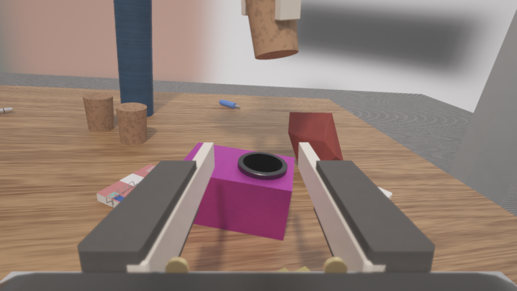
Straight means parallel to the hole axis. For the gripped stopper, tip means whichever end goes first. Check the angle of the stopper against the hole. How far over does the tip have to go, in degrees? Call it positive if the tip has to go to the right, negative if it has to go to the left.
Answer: -14°
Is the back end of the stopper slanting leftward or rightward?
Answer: It slants leftward.
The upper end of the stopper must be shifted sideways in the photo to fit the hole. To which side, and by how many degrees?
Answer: Right, 14°
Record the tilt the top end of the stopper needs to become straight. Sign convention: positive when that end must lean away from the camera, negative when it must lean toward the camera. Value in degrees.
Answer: -17°
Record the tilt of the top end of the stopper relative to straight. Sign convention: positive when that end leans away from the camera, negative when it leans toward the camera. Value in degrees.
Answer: 17°
